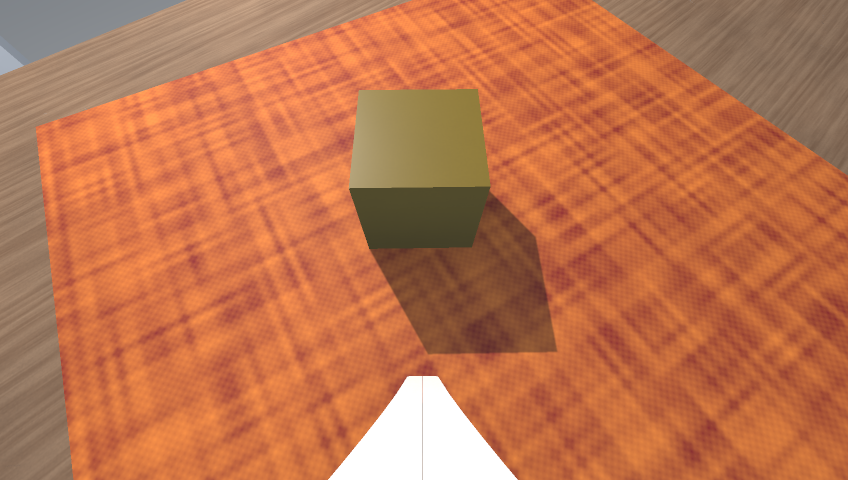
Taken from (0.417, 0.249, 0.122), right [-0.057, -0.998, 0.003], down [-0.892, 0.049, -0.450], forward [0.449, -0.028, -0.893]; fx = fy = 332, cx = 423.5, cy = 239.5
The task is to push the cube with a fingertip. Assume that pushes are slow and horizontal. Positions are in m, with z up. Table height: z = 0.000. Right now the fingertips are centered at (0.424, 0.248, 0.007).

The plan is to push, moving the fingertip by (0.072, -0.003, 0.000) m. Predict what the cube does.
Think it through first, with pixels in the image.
The push goes from (422, 379) to (420, 194).
In the image, it goes mostly up.
The center of mass is at (419, 174). Projected to the push's height, it's at (419, 195).
The push's line passes through the center of mass.
Pushing up, through the center of mass, slides it with almost no turn.
Answer: It slides along with almost no turn.
